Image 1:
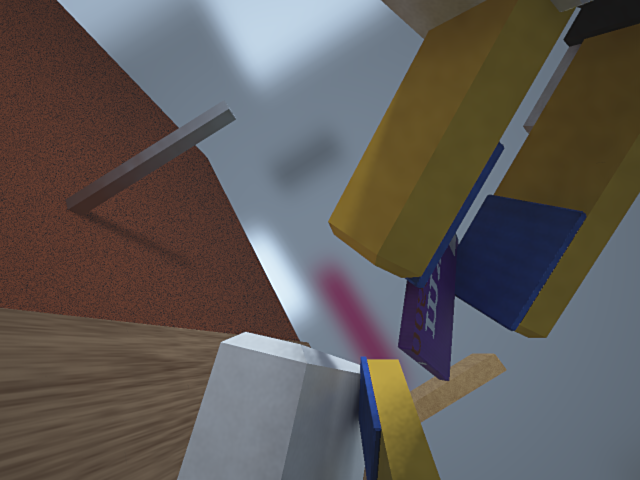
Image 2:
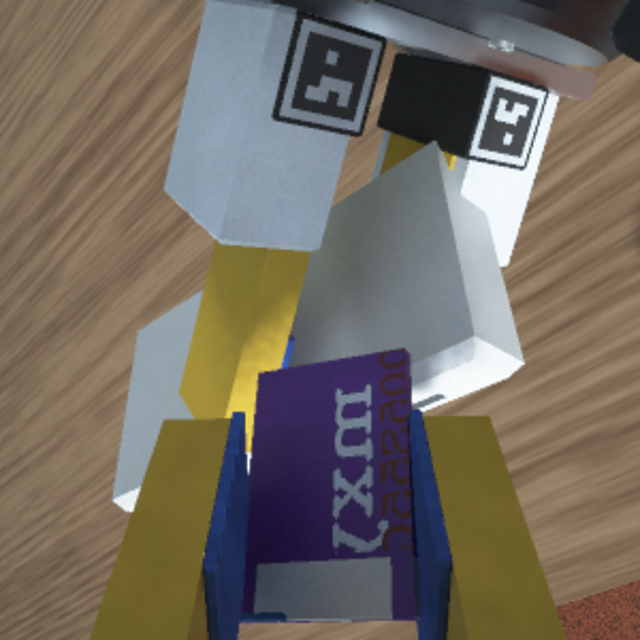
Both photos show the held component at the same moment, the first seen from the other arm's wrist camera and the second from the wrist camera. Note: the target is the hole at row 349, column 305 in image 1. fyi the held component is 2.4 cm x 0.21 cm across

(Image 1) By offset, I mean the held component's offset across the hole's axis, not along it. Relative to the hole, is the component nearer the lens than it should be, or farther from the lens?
Nearer
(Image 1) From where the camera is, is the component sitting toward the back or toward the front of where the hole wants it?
front
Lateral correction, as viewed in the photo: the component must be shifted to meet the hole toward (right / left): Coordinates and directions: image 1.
Left
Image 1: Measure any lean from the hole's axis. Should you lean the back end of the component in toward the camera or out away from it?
toward
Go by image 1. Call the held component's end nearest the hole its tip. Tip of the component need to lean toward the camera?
No
